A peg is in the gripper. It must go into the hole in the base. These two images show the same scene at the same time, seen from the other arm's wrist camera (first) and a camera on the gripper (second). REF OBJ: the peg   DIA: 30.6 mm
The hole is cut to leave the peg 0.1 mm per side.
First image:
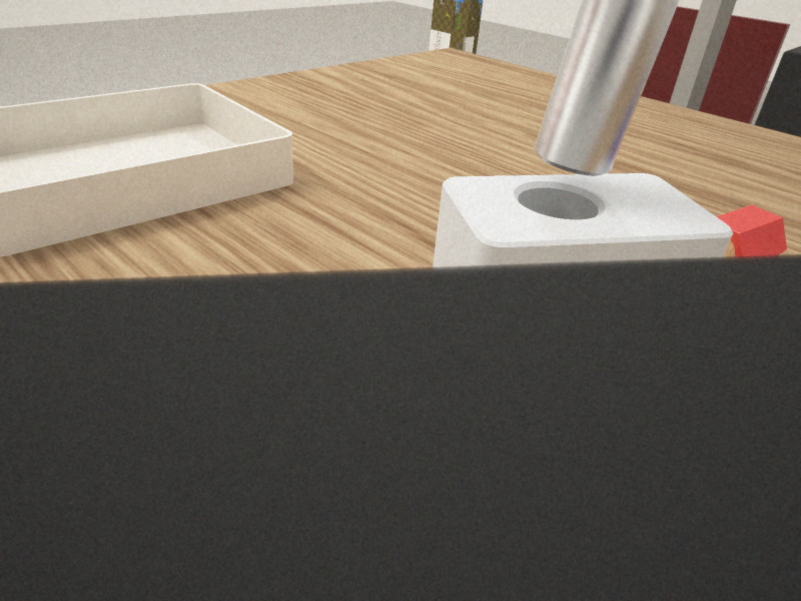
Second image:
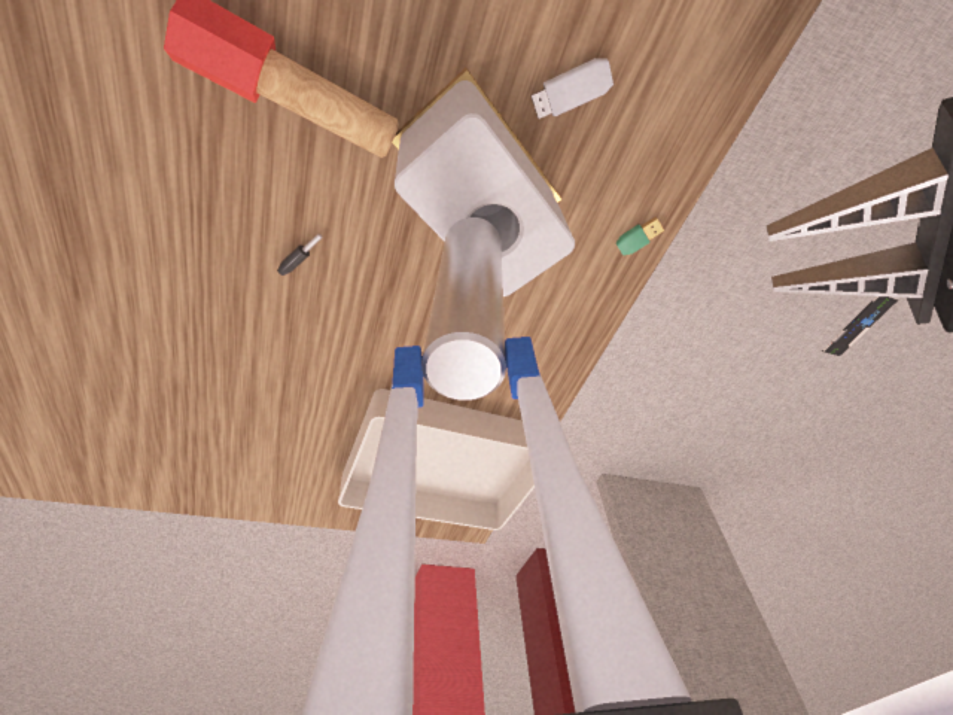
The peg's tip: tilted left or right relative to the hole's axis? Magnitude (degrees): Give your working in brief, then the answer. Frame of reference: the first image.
Tip at x=570, y=162
50 mm back along its center line: x=620, y=26
If it were straight, that would be at x=603, y=24
The difference has a component of 16.8 px right
At about 3.0 px/mm, that's 16.8 / 3.0 = 5.6 mm
Its tail end leans asin(5.6 / 50) = 6° that way, so its tip points left
Final answer: left, 6°

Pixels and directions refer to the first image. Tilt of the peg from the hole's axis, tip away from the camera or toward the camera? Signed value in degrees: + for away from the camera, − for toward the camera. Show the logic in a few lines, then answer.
If it were straight, the peg would be seen about 71° from end-on
It's seen about 76° from end-on
Its tail end leans 76 - 71 = 5° away from the camera, so its tip points toward the camera
Final answer: -5

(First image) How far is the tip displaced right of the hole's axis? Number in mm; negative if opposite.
1.1

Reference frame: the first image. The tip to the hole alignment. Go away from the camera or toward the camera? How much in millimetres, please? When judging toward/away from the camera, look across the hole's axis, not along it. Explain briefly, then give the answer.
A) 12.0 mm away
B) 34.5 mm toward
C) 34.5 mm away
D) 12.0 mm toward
The first image: tip at x=570, y=162, hole at x=558, y=199
The second image: tip at x=473, y=243, hole at x=493, y=231
Let g be the gap along the axis, d the offset away from the first image's camera, and s the offset to the right in the first image
s ≈ 1.1 mm
In the first image it looks 14.6 mm out along the axis: 0.92 g + 0.38 d = 14.6
In the second image it looks -11.9 mm across the axis (right is positive): -1.0 d + 0.06 s = -11.9
Solving: g = 10.9 mm, d = 12.0 mm
Final answer: D
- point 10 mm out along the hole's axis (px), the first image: x=564, y=174
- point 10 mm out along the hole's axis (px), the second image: x=494, y=240
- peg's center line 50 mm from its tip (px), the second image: x=469, y=286
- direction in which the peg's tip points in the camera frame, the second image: [0.03, -0.58, 0.81]
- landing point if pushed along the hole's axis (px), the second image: x=471, y=233
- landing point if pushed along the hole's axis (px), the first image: x=564, y=188

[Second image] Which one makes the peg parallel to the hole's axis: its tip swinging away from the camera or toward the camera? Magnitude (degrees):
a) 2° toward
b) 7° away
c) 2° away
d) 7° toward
d

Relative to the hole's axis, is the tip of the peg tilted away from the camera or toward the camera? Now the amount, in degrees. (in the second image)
away, 7°
